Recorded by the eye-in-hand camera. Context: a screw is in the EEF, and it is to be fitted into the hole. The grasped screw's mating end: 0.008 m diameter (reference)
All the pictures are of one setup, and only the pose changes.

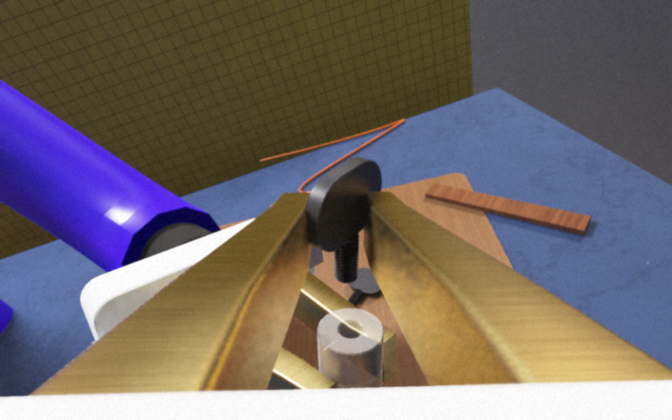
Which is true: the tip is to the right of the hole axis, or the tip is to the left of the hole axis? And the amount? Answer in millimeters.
1.4 mm left

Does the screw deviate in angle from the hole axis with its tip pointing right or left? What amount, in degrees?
0°

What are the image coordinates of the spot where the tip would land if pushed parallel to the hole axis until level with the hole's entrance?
x=346, y=319

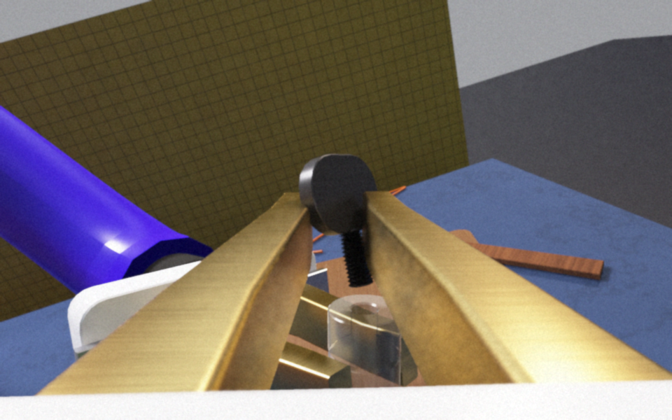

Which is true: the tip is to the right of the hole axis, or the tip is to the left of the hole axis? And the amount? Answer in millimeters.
1.0 mm left

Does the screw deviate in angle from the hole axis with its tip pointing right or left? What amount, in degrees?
12° right

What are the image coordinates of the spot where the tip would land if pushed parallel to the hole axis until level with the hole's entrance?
x=361, y=309

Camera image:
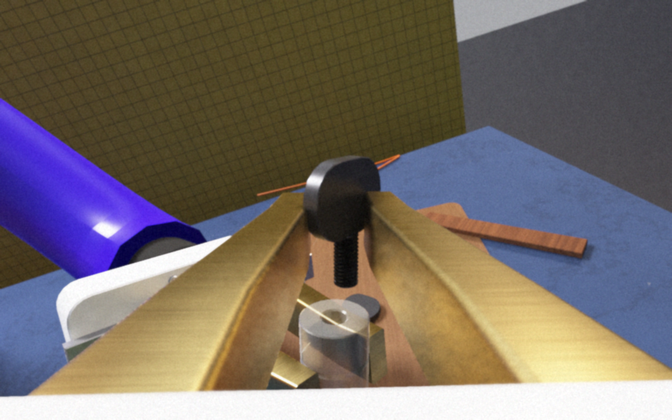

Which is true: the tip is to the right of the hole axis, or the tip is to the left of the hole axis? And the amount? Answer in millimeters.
3.8 mm right

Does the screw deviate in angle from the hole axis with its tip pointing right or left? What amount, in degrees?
0°

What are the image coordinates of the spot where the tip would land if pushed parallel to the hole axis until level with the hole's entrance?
x=345, y=313

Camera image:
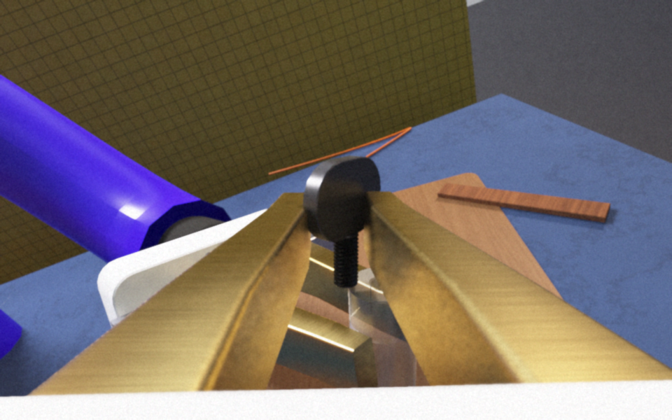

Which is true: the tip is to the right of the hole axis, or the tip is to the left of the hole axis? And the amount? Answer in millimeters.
12.0 mm left

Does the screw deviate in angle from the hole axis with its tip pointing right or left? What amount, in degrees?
2° left

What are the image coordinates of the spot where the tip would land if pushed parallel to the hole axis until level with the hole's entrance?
x=346, y=287

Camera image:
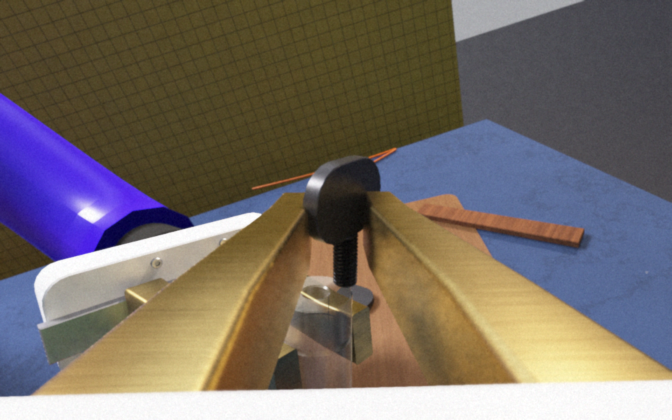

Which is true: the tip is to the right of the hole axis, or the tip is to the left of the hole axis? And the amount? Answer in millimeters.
9.5 mm right

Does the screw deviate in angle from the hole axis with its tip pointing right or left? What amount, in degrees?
0°

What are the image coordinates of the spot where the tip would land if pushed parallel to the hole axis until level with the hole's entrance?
x=345, y=283

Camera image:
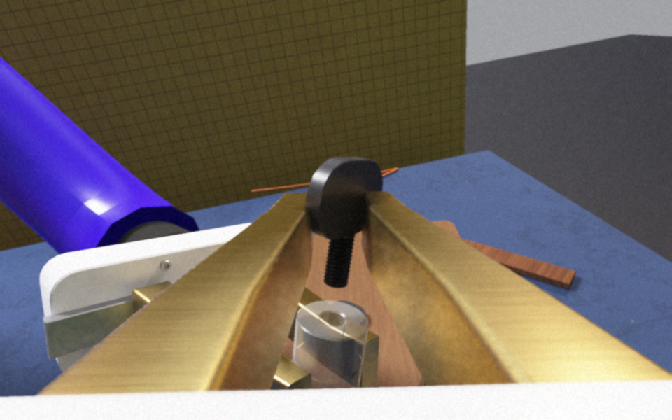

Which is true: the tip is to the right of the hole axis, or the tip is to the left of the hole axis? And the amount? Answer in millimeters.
0.5 mm left

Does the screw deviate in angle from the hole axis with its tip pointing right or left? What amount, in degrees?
1° left

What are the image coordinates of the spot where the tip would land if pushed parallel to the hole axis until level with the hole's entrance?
x=332, y=312
